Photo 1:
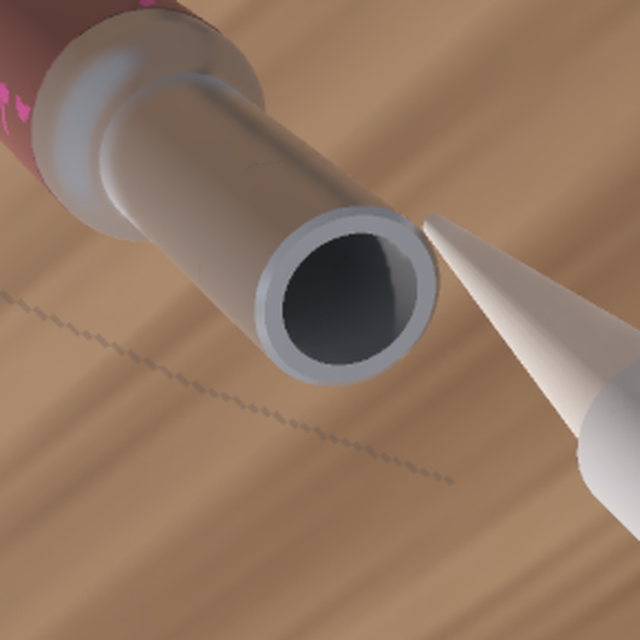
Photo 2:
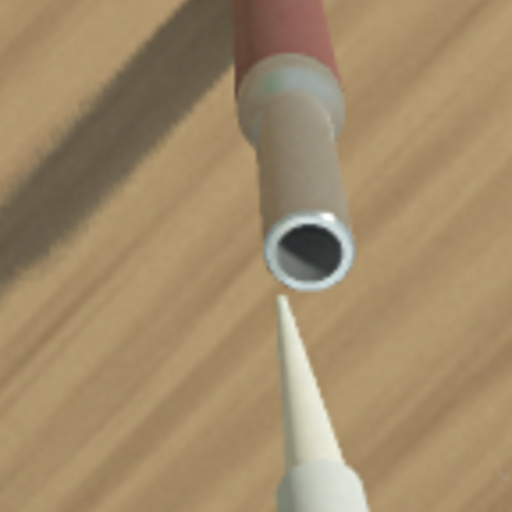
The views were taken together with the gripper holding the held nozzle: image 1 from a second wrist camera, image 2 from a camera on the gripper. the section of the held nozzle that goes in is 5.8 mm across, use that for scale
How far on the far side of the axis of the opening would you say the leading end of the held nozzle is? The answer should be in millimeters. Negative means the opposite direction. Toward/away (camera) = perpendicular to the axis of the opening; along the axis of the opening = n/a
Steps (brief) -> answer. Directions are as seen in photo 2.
Photo 2: tip at (280, 300), opening at (309, 253)
Photo 1: tip at (434, 225), opening at (350, 299)
Let g be the gap along the axis, d the offset away from photo 2's camera, and s the offset to the right in photo 2
s ≈ -3.6 mm
In photo 2 it looks 4.5 mm out along the axis: 0.53 g + 0.85 d + 0.02 s = 4.5
In photo 1 it looks 0.5 mm out along the axis: 0.48 g - 0.63 d - 0.62 s = 0.5
Solving: g = 1.9 mm, d = 4.2 mm
=> +4.2

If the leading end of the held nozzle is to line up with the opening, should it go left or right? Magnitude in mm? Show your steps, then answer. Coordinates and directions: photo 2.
Tip at (280, 300), opening at (309, 253)
Gap along the axis ≈ 2.0 mm
Pushed straight in, it lands at (279, 289)
Its miss has a component of 33.0 px left
Scale that way ≈ 9.15 px/mm
Offset = 33.0 / 9.15 = 3.6 mm
=> right, 3.6 mm

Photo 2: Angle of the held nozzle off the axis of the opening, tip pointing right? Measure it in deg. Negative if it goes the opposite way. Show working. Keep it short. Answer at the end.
Tip at (280, 300)
20 mm back along its center line: (305, 423)
If it were straight, that would be at (291, 424)
The difference has a component of 13.4 px right
At about 10.65 px/mm, that's 13.4 / 10.65 = 1.3 mm
Its back end leans asin(1.3 / 20) = 4° that way, so its tip points left
=> -4

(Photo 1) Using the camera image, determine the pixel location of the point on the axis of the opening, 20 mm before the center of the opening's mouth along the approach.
(508, 436)

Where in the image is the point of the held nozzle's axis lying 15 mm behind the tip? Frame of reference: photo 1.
(541, 320)

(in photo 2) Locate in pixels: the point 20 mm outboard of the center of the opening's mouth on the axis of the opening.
(324, 369)

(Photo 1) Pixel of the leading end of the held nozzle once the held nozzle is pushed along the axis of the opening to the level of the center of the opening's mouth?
(419, 214)

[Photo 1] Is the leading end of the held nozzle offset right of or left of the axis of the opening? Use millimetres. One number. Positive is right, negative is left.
+3.1

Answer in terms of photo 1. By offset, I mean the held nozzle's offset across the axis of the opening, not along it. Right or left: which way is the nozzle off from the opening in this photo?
It's off to the right.
